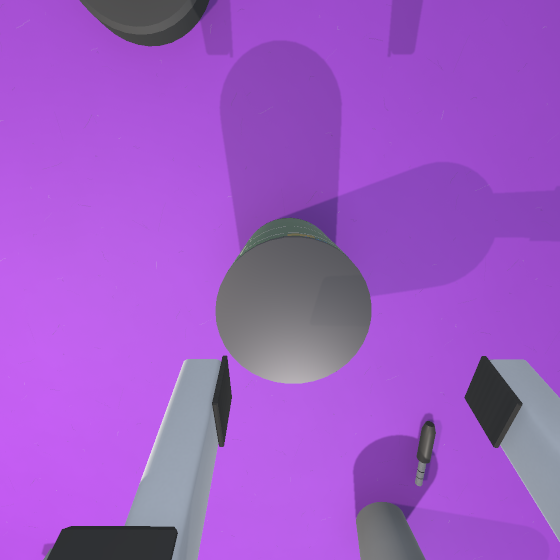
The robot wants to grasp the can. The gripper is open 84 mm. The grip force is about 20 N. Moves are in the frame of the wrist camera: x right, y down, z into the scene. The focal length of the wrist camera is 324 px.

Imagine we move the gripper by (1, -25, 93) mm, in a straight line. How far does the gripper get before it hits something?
About 41 mm
